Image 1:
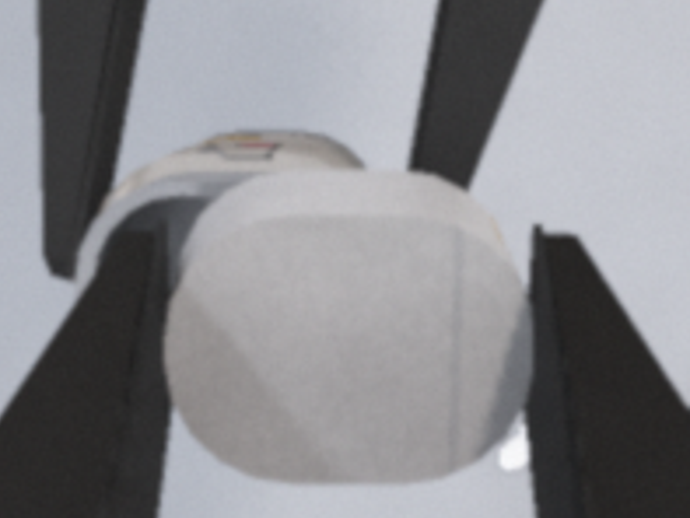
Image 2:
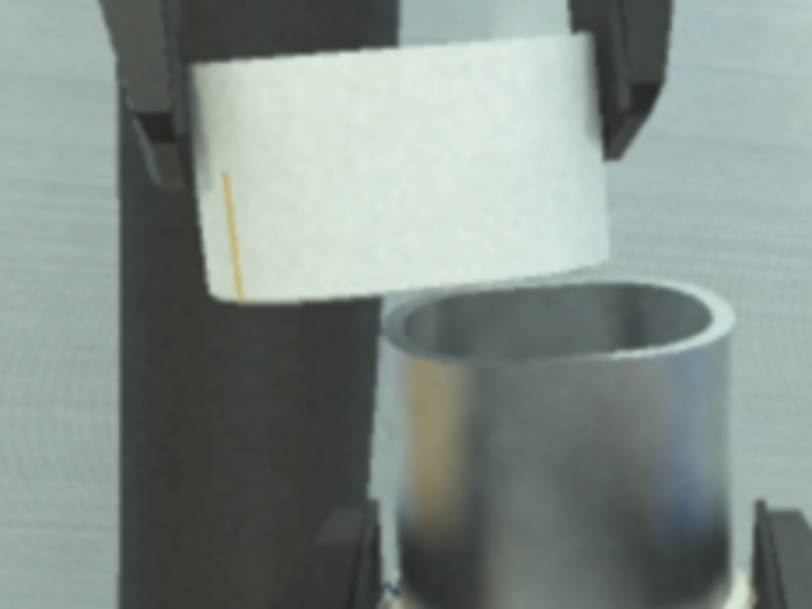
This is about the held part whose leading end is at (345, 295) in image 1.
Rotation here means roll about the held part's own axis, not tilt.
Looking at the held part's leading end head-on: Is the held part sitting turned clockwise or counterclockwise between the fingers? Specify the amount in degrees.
0°
